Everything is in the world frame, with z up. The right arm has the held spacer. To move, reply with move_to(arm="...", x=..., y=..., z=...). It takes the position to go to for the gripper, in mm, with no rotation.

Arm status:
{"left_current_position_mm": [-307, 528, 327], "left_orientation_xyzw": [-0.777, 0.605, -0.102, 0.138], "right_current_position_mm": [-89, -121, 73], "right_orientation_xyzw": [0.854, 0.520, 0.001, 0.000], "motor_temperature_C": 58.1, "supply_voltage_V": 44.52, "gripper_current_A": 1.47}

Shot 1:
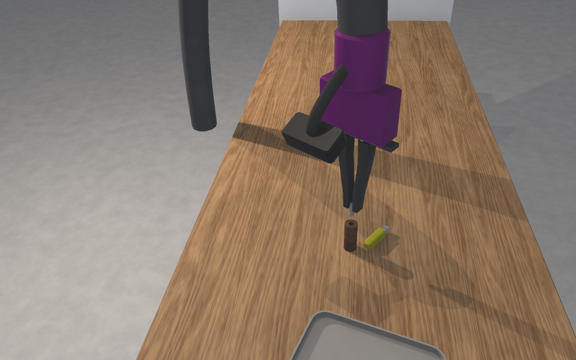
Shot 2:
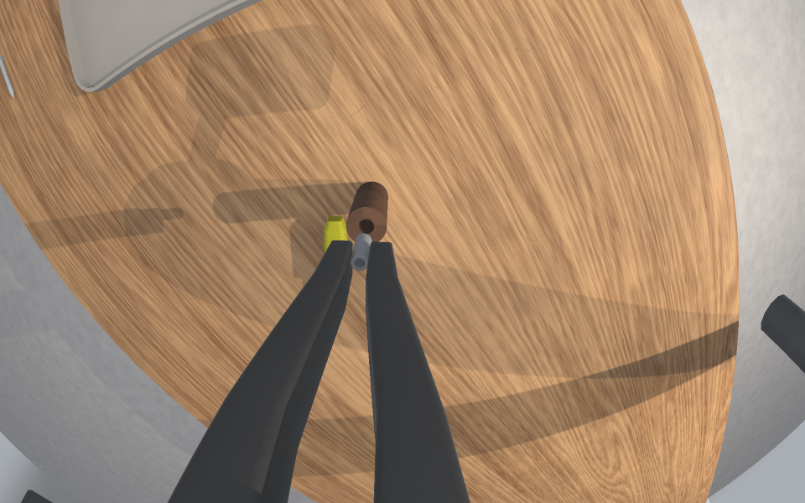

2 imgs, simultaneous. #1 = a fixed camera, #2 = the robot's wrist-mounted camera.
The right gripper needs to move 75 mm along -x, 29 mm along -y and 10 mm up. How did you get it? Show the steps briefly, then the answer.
Now at [-89, -121, 73]
Move by [-75, -29, 10]
x: -89 - 75 = -164
y: -121 - 29 = -150
z: 73 + 10 = 83
Answer: move_to(arm="right", x=-164, y=-150, z=83)
